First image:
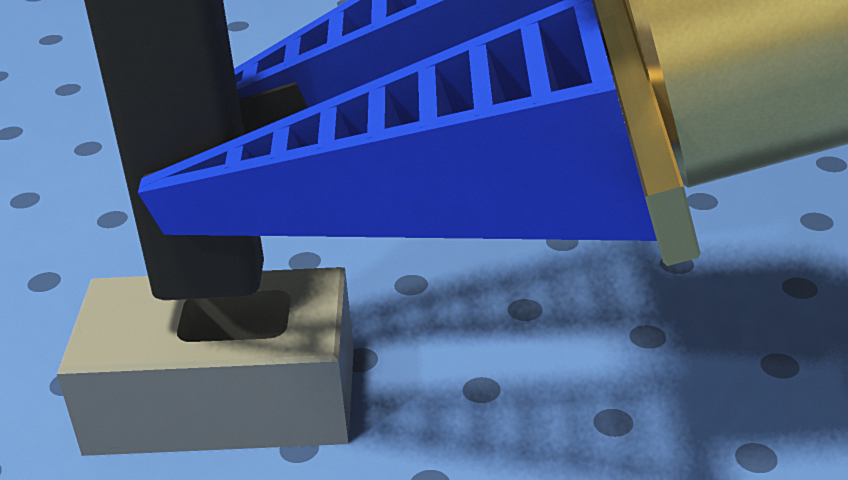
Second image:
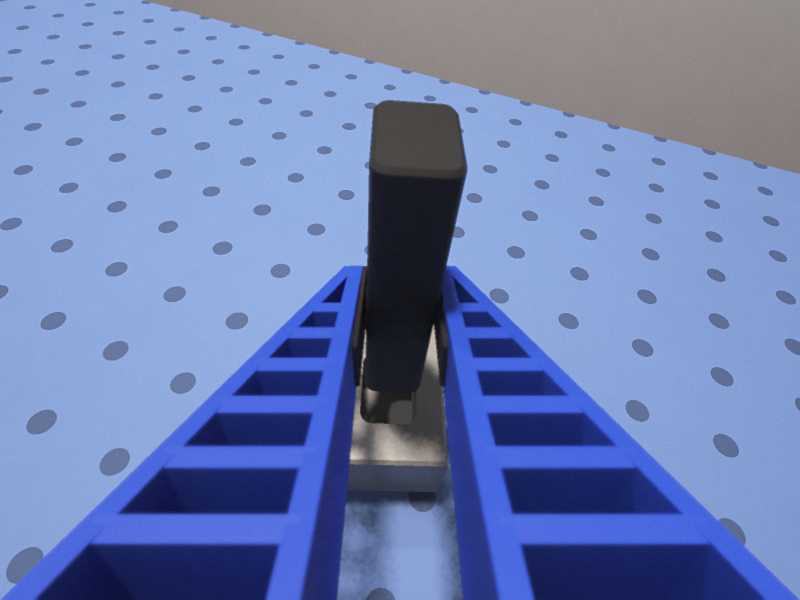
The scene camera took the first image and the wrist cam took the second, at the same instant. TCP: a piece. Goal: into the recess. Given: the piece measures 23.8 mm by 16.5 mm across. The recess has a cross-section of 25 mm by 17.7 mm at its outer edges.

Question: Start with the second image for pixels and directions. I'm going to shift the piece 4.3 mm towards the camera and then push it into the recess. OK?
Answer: Yes. It's already straight, so go ahead.
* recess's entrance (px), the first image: (234, 315)
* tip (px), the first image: (209, 278)
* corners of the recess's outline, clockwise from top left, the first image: (186, 294), (292, 289), (285, 337), (174, 342)
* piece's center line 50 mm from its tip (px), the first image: (171, 79)
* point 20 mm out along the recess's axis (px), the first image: (221, 244)
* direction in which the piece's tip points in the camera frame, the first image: [0.05, 0.81, 0.58]
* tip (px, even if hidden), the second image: (393, 358)
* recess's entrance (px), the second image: (388, 386)
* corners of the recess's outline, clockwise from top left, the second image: (363, 352), (415, 354), (417, 424), (359, 422)
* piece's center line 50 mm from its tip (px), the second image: (406, 239)
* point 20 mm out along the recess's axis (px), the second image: (392, 353)
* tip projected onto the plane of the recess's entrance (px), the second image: (391, 375)
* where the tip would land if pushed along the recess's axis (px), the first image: (216, 314)
